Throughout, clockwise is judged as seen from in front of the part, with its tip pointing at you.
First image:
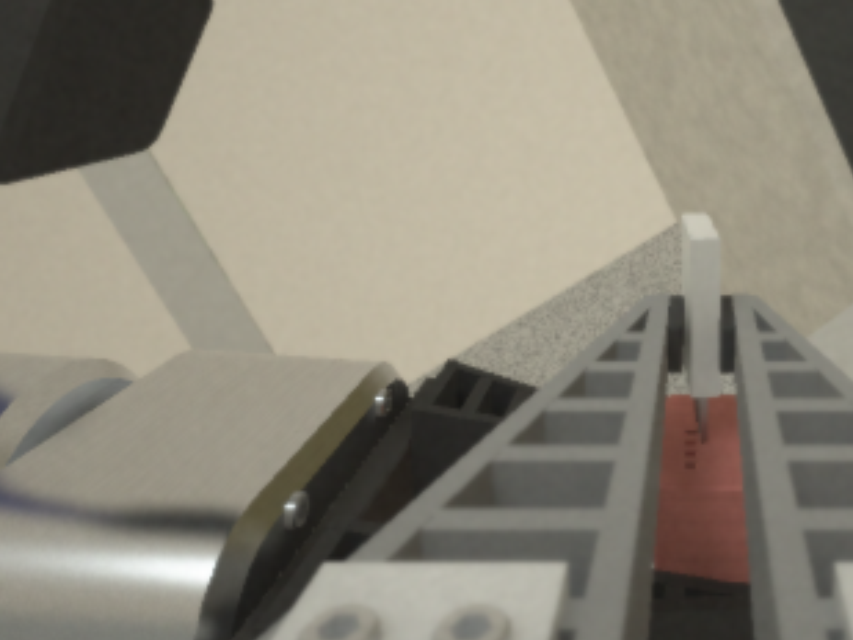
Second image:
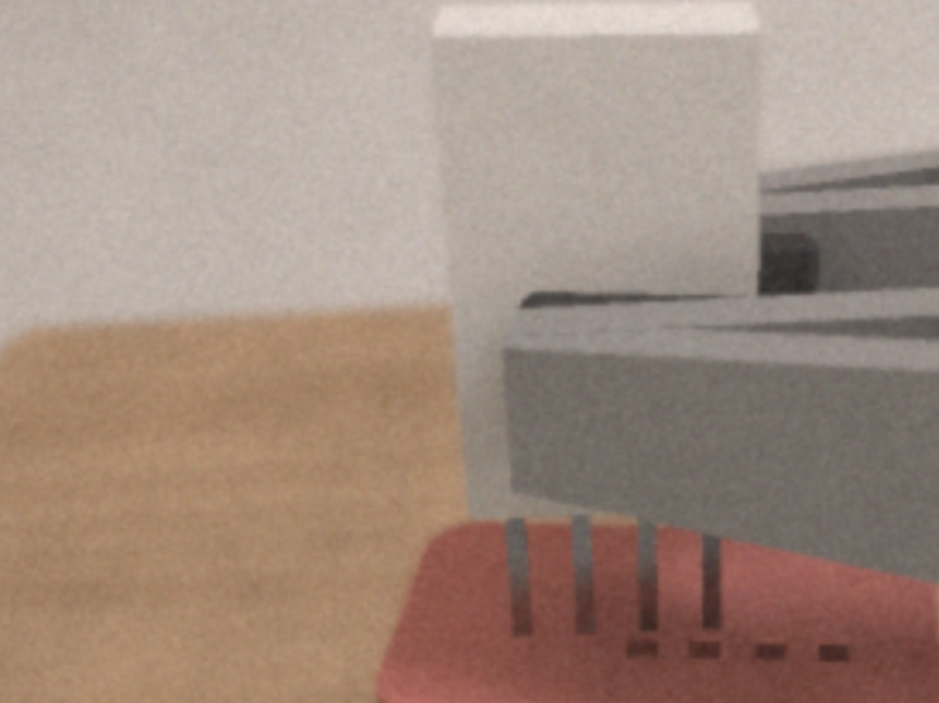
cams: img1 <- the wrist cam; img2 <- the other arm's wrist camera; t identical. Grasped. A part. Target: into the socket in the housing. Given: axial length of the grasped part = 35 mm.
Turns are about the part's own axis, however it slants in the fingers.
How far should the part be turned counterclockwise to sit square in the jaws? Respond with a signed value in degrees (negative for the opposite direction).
6
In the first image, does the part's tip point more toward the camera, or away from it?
Away
